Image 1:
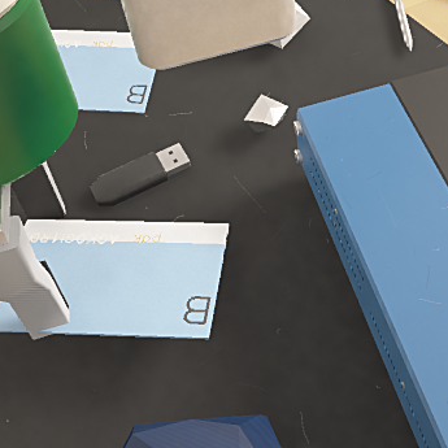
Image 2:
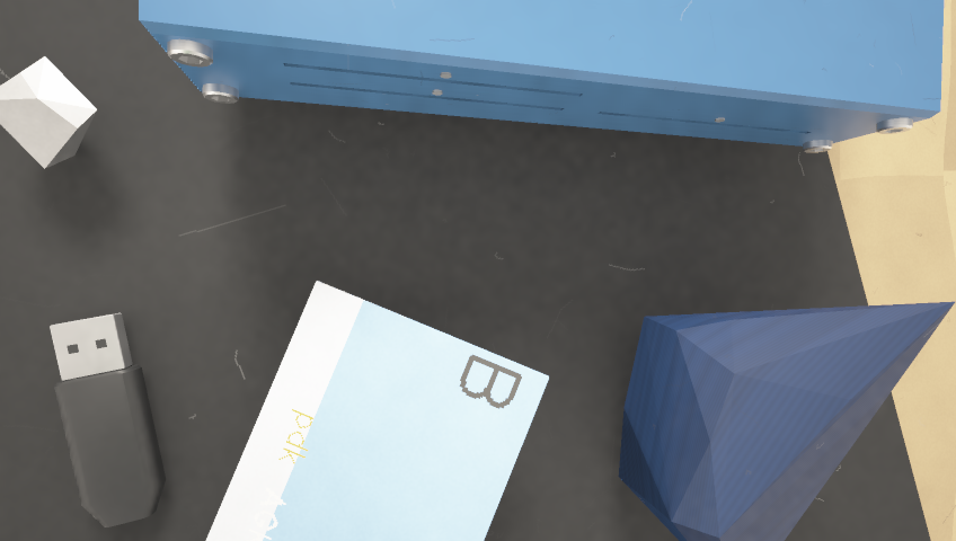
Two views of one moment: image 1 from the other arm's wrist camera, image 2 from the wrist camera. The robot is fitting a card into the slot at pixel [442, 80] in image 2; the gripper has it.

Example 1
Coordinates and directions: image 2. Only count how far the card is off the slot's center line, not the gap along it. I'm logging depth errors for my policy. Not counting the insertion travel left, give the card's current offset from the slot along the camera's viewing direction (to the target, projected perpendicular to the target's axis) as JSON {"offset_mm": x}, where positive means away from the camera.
{"offset_mm": 17.1}
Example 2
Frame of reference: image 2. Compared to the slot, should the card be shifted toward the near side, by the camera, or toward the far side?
Toward the near side, 17.1 mm.
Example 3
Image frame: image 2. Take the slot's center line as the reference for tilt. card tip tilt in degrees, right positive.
21
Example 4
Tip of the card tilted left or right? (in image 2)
Right
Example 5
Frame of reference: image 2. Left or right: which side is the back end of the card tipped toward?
Left
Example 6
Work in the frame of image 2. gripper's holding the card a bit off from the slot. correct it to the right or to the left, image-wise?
to the right
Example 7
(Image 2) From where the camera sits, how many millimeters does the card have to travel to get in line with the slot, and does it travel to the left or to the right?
1.0 mm, to the right
